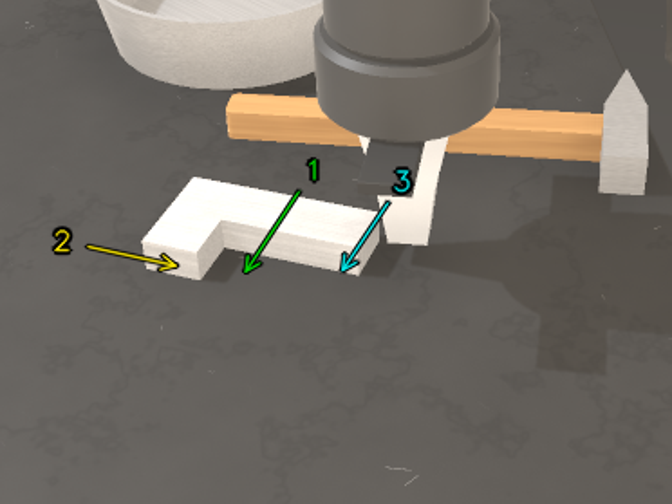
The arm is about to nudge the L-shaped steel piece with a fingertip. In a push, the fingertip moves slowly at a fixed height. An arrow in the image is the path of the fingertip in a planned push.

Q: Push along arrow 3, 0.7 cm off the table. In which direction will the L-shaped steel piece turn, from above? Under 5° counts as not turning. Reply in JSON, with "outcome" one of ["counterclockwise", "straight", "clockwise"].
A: {"outcome": "clockwise"}
